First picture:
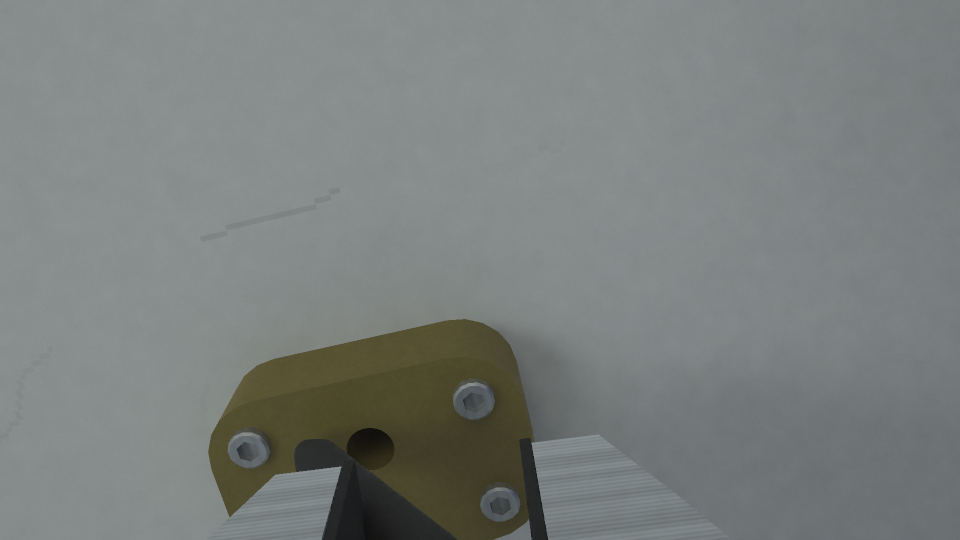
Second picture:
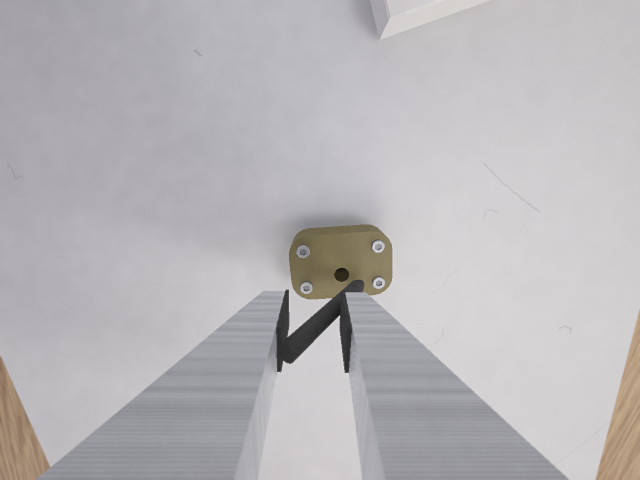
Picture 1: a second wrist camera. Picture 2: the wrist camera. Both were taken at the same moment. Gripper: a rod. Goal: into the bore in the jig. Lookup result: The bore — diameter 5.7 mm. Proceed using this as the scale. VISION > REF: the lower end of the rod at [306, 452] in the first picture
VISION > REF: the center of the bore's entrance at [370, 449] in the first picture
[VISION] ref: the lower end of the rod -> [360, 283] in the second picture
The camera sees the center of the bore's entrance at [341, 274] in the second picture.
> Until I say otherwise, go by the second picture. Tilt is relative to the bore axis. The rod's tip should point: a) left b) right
a
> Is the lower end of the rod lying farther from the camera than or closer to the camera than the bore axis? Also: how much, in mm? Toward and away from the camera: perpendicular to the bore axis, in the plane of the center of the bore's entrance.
farther, 4.1 mm
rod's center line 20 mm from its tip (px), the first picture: [388, 521]
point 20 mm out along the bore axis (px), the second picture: [347, 301]
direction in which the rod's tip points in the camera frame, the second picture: [0.52, -0.24, 0.82]
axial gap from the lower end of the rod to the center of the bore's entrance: 2.6 mm
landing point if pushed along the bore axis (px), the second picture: [359, 280]
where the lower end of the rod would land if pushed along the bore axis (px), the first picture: [310, 440]
